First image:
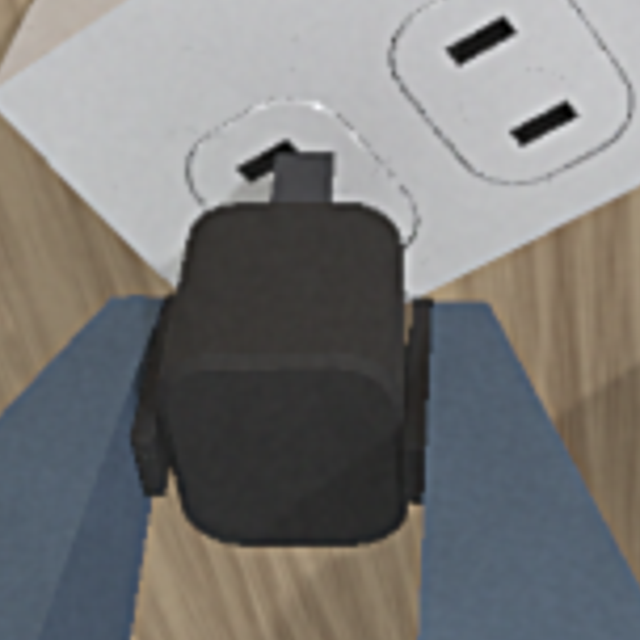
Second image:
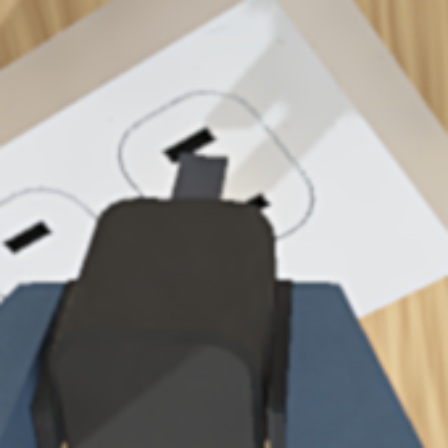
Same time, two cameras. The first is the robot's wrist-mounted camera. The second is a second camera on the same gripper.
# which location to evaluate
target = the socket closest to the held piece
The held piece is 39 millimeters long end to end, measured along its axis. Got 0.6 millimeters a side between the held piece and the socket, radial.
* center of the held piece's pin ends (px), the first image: (309, 202)
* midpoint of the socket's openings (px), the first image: (302, 198)
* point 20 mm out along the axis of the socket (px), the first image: (285, 318)
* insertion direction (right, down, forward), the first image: [-0.01, -0.54, 0.84]
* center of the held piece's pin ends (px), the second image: (207, 196)
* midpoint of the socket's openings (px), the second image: (217, 178)
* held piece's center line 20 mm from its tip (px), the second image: (186, 299)
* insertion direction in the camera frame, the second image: [0.01, -0.50, 0.86]
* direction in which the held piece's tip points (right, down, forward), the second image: [0.04, -0.52, 0.85]
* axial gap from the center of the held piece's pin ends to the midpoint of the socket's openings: 2 mm
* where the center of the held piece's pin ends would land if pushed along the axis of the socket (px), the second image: (209, 186)
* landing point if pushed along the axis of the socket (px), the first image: (311, 190)

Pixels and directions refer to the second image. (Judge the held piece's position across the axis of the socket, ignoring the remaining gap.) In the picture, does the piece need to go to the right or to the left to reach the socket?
It needs to go to the right.

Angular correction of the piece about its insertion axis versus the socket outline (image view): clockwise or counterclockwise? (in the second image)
counterclockwise

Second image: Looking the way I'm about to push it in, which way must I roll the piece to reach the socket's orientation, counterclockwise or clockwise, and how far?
Counterclockwise, 33°.

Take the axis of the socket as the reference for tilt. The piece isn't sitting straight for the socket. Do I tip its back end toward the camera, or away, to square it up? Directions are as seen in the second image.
Toward

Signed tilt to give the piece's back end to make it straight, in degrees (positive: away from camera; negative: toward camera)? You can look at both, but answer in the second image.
-2°

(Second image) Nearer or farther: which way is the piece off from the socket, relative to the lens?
Farther

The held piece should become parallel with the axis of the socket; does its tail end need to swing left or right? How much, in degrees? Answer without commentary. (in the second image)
1° right
